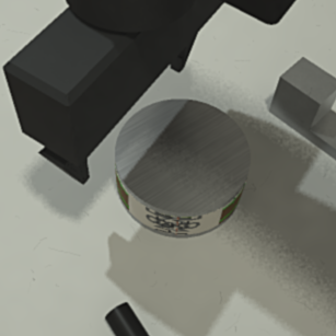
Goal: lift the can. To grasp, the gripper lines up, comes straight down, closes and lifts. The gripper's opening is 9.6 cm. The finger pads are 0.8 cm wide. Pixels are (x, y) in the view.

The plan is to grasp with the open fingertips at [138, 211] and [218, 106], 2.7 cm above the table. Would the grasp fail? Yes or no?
No
